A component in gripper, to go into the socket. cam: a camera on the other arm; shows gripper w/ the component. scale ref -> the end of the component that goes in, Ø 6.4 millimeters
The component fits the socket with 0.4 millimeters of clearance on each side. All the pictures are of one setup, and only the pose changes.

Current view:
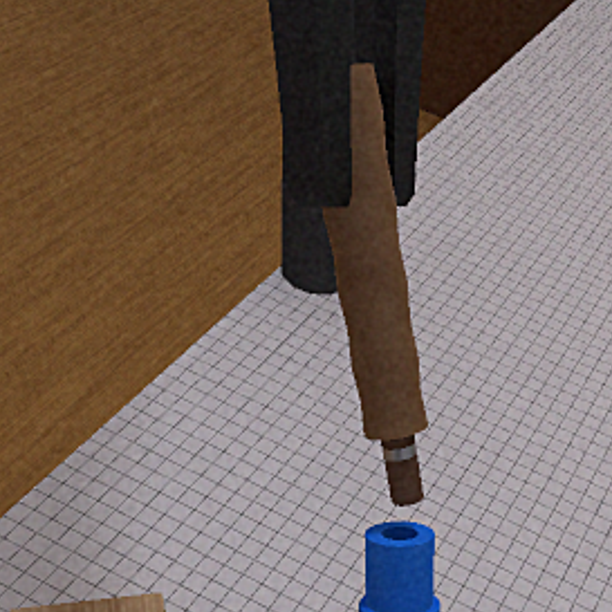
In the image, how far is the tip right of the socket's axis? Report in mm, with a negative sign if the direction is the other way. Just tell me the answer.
1.5

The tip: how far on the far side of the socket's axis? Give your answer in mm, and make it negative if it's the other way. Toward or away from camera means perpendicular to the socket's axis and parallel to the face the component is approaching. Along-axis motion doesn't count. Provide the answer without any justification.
0.8

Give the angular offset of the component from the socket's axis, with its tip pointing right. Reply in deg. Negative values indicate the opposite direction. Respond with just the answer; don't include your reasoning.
9
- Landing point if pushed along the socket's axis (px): (407, 531)

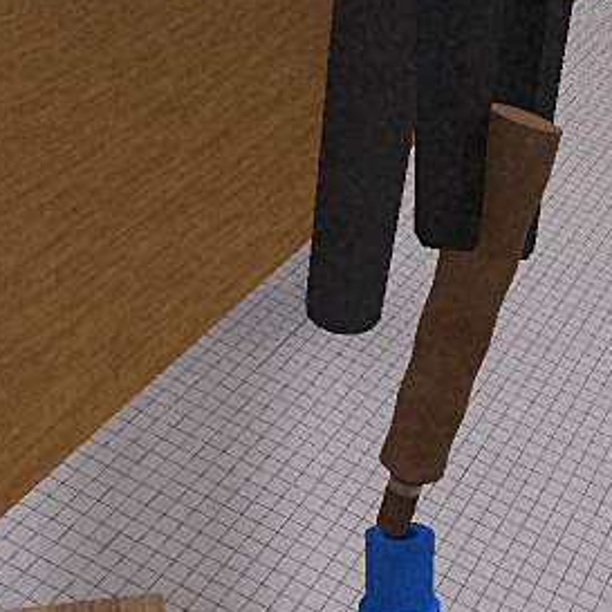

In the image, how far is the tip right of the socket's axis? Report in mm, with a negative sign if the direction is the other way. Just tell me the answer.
-1.5

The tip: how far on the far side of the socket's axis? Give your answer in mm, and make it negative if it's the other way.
-3.4

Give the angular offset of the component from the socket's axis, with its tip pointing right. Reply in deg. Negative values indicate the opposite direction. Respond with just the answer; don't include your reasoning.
-15
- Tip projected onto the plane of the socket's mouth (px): (391, 539)

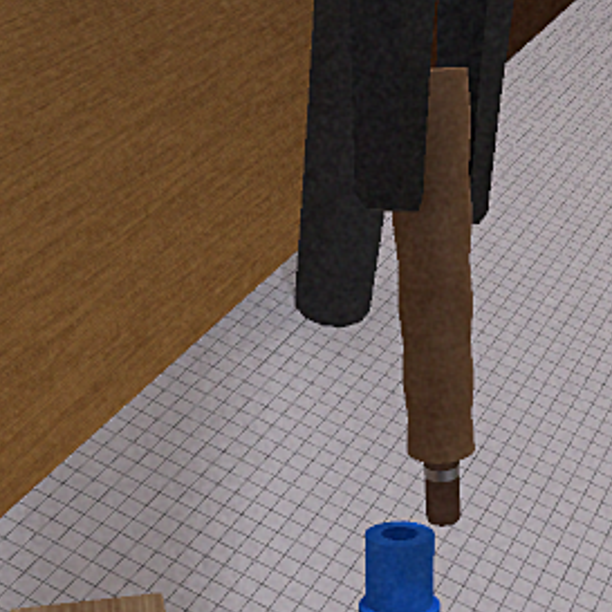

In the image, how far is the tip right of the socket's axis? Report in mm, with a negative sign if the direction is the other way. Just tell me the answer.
8.3

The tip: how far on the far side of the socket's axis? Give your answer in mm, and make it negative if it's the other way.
-5.1

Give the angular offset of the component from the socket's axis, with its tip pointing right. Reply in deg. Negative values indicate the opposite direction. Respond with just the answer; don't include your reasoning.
4
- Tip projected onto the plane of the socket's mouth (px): (442, 543)
